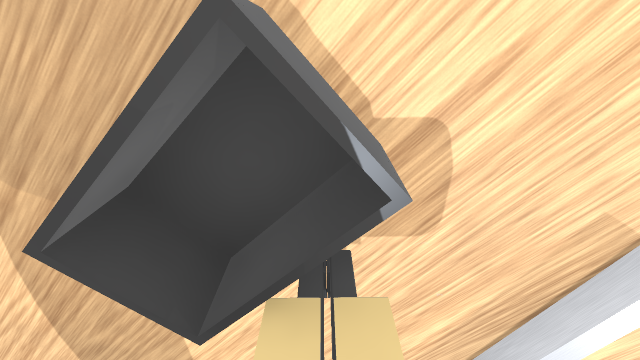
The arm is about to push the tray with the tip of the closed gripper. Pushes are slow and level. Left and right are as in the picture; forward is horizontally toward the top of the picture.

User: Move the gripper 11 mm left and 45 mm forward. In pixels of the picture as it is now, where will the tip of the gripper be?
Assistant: (300, 180)

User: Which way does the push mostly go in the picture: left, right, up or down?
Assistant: up

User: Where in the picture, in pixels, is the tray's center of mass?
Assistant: (232, 183)

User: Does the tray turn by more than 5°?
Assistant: Yes.
